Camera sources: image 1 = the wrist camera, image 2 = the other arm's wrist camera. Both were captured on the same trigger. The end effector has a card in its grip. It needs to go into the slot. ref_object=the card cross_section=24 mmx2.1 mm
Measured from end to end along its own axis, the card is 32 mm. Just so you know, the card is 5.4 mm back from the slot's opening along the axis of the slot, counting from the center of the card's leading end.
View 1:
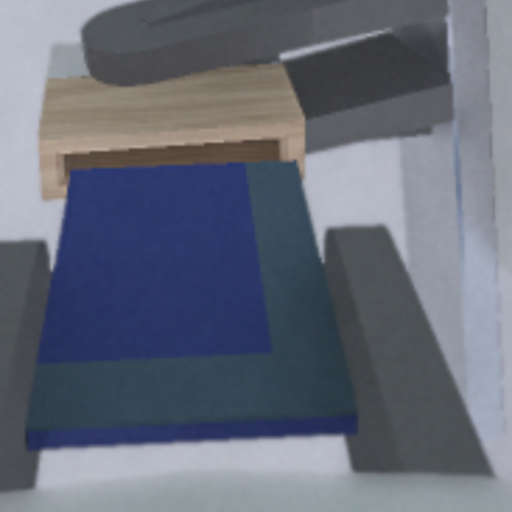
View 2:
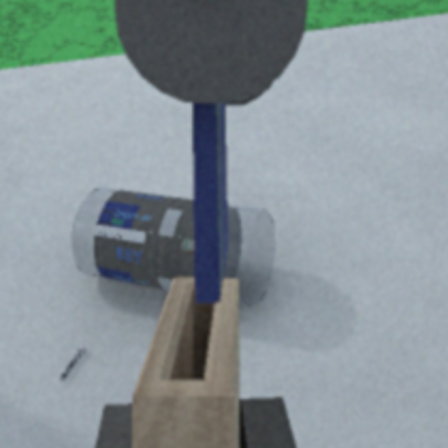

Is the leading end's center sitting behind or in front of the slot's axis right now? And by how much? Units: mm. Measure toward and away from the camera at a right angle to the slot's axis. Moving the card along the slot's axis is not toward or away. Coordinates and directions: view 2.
1.0 mm in front
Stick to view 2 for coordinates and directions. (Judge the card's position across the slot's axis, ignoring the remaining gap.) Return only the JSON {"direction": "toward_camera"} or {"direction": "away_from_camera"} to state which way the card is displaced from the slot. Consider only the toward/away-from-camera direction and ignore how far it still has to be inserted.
{"direction": "toward_camera"}
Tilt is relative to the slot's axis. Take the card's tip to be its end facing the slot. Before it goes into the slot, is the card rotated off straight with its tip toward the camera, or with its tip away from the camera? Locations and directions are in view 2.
It's rotated with its tip toward the camera.
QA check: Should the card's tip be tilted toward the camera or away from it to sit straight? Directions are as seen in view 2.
The tip should be tilted 3° away from the camera.
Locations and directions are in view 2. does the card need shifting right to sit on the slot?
no
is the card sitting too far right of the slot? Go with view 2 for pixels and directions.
yes
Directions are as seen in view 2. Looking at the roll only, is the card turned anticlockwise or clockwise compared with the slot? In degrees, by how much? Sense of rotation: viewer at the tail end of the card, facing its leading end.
0°
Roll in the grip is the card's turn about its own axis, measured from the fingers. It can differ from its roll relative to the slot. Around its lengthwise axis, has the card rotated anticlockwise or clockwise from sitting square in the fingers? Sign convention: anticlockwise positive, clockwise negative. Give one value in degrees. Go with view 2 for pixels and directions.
0
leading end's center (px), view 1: [184, 172]
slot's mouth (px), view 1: [173, 160]
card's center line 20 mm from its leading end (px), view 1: [189, 310]
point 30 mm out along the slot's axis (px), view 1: [198, 369]
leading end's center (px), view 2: [214, 270]
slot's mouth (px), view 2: [196, 321]
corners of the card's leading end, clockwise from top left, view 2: [210, 247], [228, 247], [220, 304], [194, 304]
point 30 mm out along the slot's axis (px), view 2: [194, 22]
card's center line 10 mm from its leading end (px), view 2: [212, 168]
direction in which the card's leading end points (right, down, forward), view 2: [0.02, 1.00, -0.06]
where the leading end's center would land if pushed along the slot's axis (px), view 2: [215, 325]
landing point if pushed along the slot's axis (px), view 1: [180, 145]
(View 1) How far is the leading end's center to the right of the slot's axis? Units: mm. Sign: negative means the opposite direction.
+1.0
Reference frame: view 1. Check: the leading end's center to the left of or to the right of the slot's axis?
right
